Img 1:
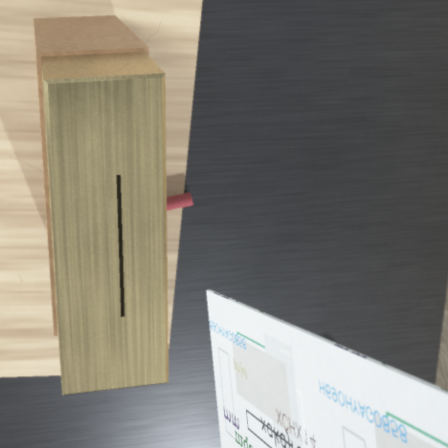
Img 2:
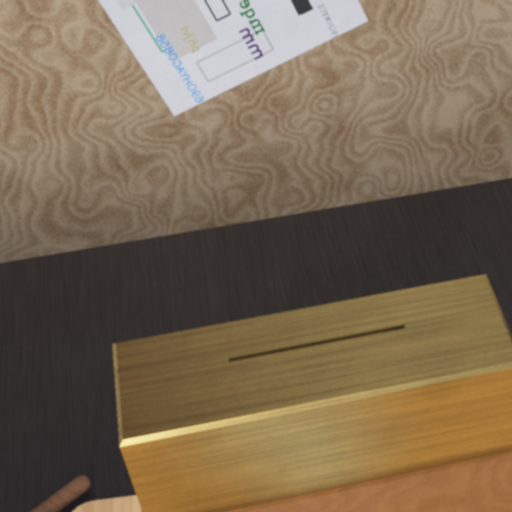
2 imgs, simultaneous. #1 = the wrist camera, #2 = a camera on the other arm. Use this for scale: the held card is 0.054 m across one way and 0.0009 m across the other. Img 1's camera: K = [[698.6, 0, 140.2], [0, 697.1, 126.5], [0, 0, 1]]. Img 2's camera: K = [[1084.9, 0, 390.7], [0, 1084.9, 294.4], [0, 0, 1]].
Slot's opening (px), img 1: (120, 248)
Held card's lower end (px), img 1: (219, 410)
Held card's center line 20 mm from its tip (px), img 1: (255, 441)
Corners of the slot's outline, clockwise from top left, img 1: (116, 177), (120, 176), (125, 314), (120, 315)
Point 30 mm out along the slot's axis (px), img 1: (133, 289)
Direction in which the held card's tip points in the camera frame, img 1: [-0.25, 0.08, 0.96]
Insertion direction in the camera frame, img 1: [-0.16, -0.27, 0.95]
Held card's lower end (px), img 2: (270, 68)
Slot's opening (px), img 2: (317, 343)
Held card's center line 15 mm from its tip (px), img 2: (242, 18)
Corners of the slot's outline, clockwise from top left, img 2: (231, 357), (402, 325), (403, 328), (231, 361)
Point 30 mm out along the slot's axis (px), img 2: (309, 273)
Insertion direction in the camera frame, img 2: [0.03, 0.69, 0.72]
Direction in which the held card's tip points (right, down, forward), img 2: [0.38, 0.67, 0.64]
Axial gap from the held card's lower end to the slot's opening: 92.6 mm
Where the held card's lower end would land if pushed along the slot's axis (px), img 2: (302, 320)
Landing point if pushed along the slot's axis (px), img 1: (150, 237)

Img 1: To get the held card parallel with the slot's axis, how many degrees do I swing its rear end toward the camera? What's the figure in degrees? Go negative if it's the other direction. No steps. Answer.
-17

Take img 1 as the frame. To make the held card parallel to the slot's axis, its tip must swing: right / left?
Right

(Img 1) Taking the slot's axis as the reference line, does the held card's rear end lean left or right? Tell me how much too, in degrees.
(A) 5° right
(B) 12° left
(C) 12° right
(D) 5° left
C

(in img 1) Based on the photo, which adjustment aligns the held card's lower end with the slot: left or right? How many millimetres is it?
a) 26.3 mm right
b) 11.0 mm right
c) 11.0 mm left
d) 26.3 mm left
c
